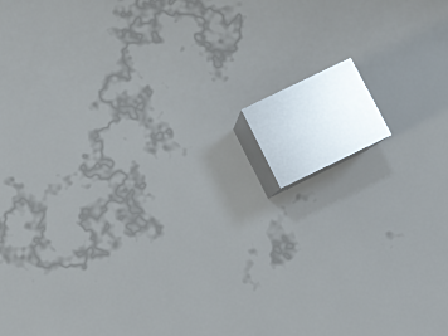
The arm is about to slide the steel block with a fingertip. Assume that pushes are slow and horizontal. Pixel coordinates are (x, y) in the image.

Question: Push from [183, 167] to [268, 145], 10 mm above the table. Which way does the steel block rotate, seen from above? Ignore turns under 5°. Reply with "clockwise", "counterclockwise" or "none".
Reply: none
